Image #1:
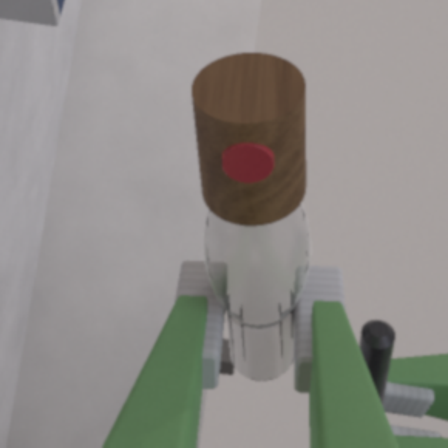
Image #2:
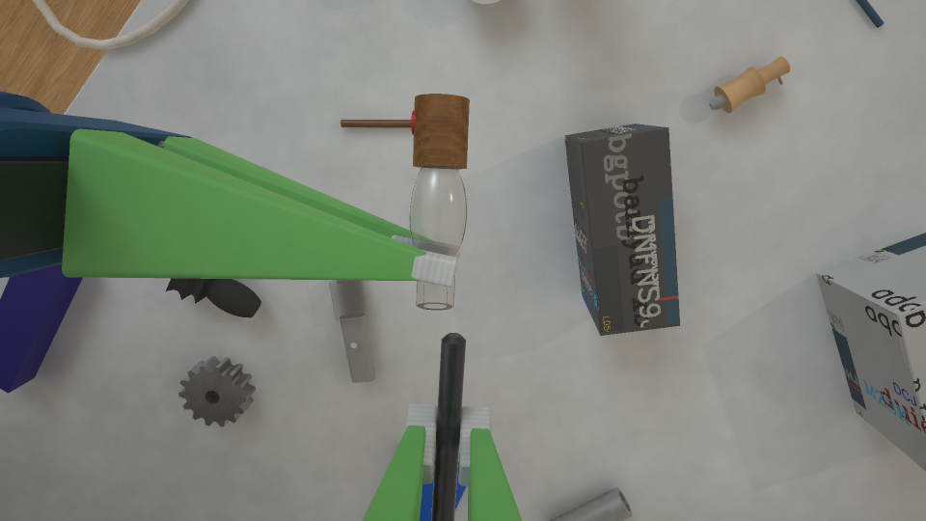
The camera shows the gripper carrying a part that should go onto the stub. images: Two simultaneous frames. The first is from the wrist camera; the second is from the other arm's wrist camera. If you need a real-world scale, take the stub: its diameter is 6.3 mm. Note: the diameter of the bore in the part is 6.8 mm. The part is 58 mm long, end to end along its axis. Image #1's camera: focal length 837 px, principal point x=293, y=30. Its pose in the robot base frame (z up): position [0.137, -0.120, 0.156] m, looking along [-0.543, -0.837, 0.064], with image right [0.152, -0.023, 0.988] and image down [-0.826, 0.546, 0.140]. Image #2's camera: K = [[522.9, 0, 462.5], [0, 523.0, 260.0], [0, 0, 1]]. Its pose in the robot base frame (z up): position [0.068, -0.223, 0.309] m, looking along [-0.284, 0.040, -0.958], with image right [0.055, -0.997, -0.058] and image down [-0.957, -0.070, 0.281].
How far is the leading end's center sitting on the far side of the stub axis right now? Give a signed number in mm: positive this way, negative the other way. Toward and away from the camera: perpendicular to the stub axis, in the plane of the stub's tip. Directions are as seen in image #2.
21
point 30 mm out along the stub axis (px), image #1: x=399, y=209
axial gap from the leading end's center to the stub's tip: 1 mm
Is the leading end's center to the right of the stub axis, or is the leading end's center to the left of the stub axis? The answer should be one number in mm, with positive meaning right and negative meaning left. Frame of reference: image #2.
-6
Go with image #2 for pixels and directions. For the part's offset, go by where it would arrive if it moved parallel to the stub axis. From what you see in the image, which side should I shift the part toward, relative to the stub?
The right
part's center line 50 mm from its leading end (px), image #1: x=251, y=133
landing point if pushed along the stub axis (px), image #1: x=262, y=356
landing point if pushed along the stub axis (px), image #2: x=434, y=310
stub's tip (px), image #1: x=379, y=328
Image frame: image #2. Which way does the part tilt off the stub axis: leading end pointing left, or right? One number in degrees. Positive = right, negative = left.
1
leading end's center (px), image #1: x=263, y=352
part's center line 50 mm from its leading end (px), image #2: x=441, y=130
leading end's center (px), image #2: x=435, y=306
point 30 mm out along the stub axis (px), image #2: x=461, y=216
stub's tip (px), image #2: x=454, y=334
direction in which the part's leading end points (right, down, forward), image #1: [0.01, 0.82, 0.57]
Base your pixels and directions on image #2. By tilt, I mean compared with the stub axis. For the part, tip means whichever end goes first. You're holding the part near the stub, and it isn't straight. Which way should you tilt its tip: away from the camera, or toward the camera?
away
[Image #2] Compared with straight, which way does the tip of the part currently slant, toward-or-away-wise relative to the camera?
Toward the camera
